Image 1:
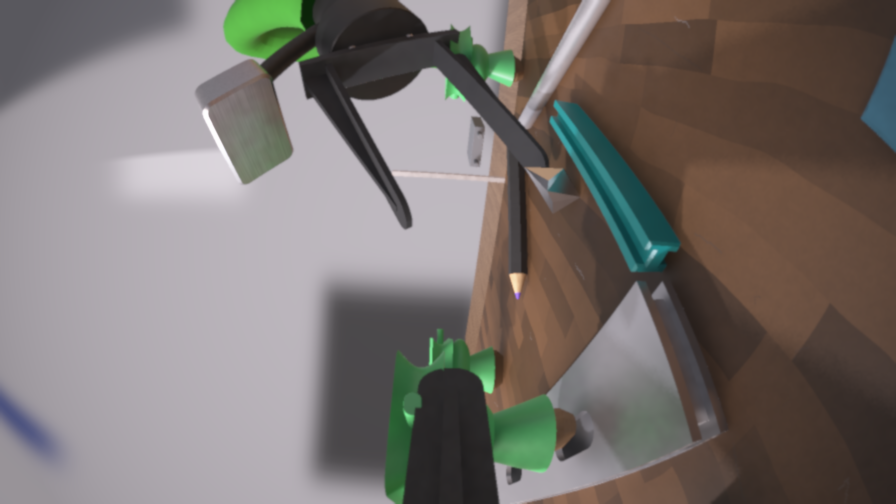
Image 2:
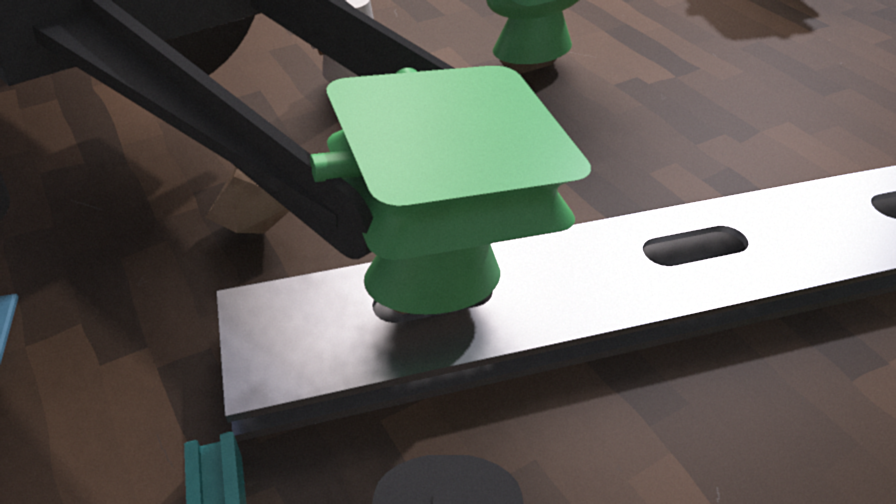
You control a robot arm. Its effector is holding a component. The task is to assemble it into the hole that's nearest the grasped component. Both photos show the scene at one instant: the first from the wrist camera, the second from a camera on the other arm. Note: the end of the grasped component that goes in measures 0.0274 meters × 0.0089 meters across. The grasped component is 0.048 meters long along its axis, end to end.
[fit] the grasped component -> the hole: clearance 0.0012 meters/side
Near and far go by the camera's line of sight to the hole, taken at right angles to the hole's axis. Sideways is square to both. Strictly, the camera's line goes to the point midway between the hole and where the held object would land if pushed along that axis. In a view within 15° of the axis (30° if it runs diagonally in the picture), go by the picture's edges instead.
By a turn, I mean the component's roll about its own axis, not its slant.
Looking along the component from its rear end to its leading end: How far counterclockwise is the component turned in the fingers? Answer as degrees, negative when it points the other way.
-26
